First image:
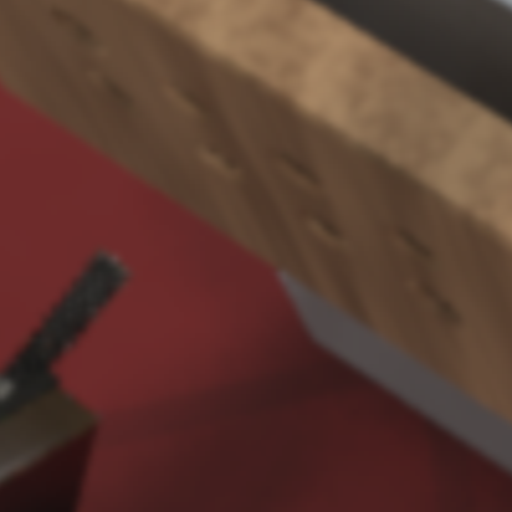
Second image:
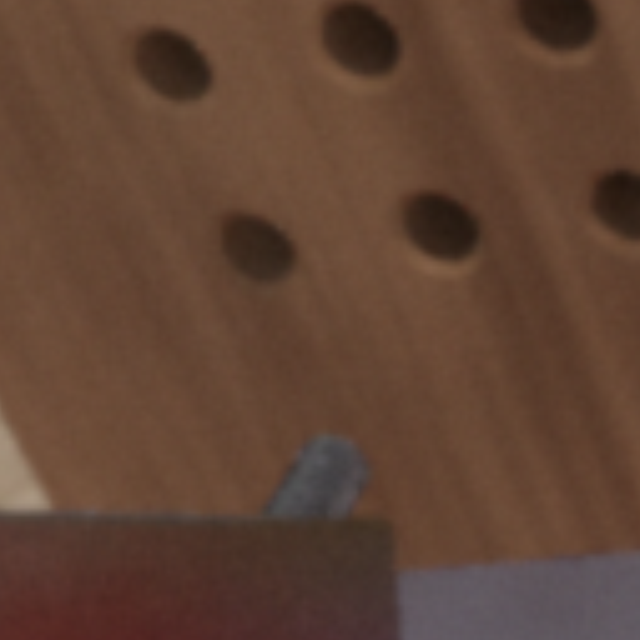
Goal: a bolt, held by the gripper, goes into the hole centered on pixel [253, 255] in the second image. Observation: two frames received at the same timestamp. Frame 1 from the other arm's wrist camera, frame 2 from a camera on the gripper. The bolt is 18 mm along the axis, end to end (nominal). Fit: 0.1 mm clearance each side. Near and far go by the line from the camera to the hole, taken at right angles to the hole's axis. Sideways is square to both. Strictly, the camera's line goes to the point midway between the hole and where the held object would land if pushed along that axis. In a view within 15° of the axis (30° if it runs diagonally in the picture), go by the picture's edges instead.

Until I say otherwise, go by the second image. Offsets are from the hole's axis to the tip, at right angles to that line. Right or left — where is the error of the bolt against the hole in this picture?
Right
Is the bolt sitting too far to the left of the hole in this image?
No
